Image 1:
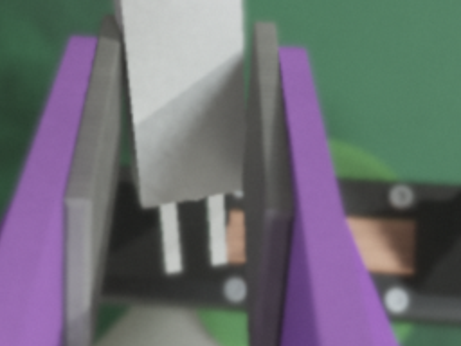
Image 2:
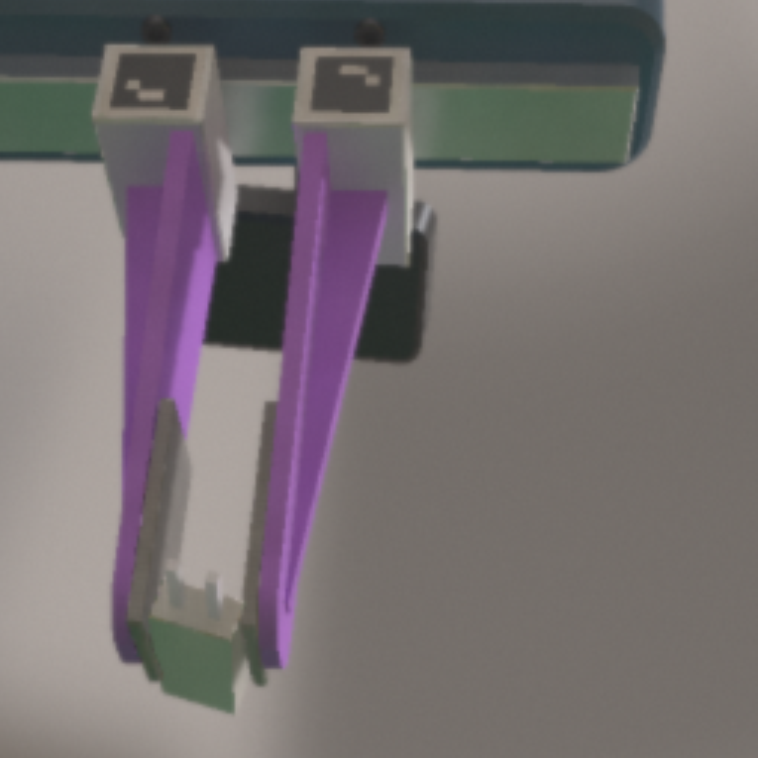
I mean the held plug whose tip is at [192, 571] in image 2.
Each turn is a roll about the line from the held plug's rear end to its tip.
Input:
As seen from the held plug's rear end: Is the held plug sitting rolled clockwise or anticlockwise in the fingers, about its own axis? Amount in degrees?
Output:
anticlockwise, 13 degrees
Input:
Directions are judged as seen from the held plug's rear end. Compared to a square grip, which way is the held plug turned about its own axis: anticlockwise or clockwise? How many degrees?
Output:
anticlockwise, 13 degrees
